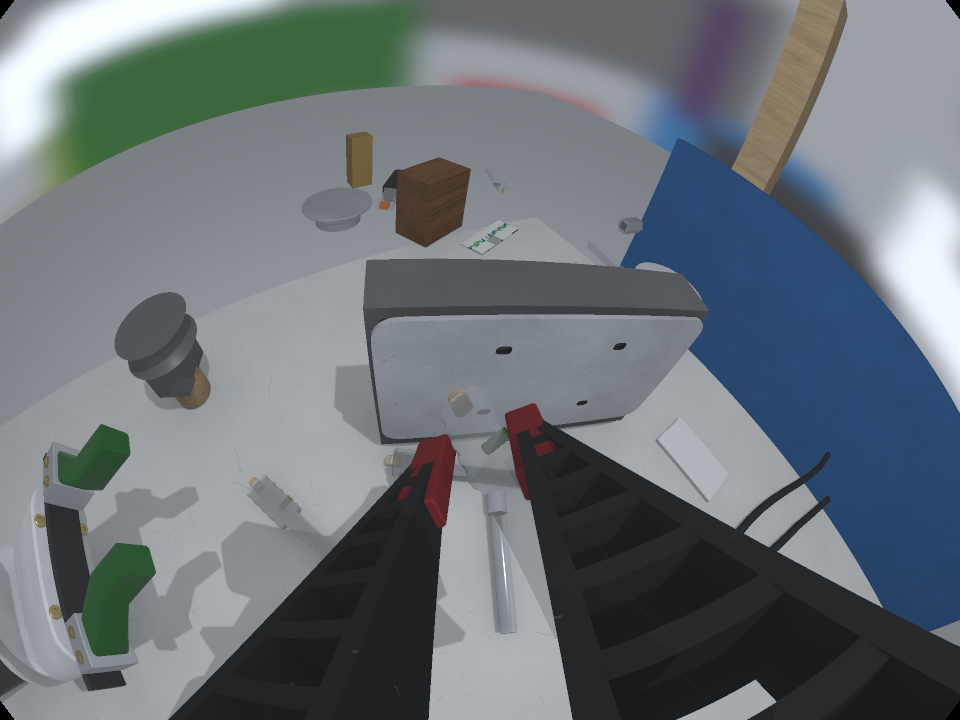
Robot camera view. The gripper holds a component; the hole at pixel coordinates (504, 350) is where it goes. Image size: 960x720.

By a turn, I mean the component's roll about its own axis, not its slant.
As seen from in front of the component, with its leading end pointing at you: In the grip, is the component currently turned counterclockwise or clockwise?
Clockwise
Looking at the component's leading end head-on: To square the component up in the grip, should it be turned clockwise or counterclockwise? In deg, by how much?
18° counterclockwise
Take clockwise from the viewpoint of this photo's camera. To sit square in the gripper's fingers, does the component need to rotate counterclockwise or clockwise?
Clockwise
